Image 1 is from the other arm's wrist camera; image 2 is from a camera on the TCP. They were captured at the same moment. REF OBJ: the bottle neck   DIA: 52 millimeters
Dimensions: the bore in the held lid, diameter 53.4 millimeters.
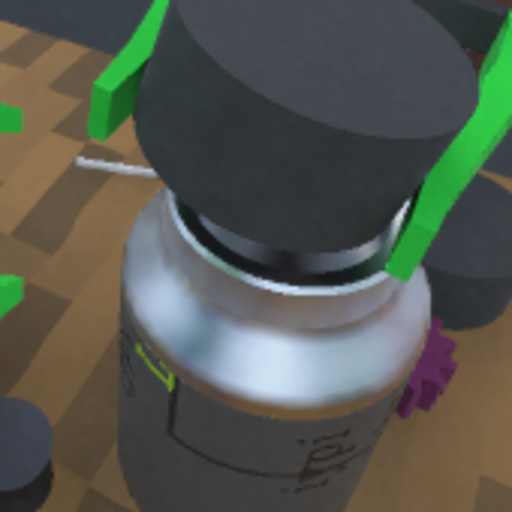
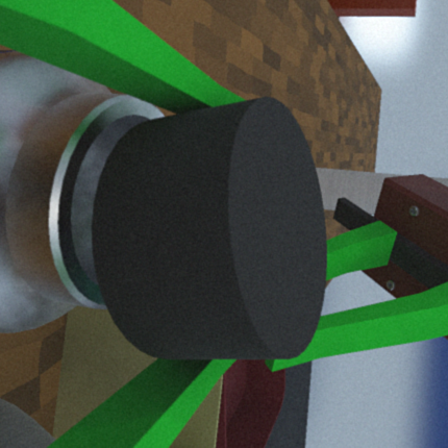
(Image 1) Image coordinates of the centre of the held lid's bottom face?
[265, 142]
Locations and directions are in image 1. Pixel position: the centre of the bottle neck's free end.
[289, 193]
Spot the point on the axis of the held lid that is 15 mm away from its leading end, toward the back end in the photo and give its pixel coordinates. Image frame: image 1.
[294, 87]
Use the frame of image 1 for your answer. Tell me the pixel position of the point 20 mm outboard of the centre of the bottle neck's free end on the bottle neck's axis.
[305, 120]
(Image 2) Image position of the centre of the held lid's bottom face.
[177, 233]
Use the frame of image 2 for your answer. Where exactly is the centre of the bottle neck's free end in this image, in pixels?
[133, 201]
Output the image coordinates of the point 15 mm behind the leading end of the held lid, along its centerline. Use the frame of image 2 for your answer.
[232, 228]
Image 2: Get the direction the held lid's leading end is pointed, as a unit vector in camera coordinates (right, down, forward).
[-0.94, 0.13, 0.32]
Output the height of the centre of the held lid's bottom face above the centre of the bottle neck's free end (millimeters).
12.1
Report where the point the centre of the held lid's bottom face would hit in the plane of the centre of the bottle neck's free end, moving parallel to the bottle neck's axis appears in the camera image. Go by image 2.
[133, 228]
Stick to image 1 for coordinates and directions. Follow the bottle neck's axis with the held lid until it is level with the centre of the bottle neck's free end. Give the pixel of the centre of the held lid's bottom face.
[257, 184]
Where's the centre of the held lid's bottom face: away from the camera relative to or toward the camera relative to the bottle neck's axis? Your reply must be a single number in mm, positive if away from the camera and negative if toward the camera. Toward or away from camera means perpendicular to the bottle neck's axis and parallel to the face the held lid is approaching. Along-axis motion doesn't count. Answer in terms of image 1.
0.4
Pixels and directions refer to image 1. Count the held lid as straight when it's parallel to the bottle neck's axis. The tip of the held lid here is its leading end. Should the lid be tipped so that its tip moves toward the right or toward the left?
Its tip should move toward the right.
